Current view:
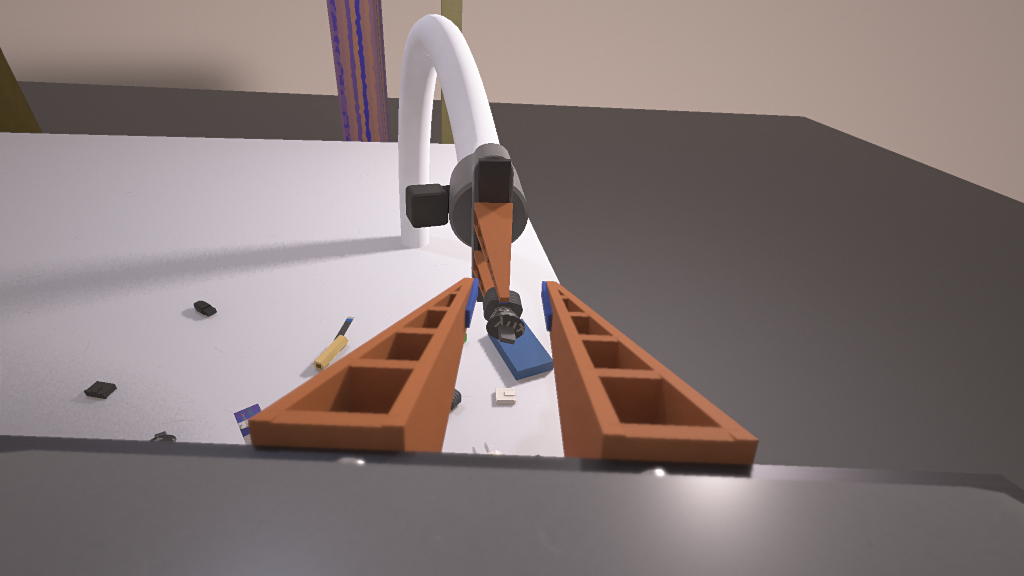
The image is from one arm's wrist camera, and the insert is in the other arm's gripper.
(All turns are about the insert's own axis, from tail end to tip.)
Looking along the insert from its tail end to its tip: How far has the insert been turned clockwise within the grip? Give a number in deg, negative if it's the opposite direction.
-17

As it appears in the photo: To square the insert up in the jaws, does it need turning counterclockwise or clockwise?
Counterclockwise

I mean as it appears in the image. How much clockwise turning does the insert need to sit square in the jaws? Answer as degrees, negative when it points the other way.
-17
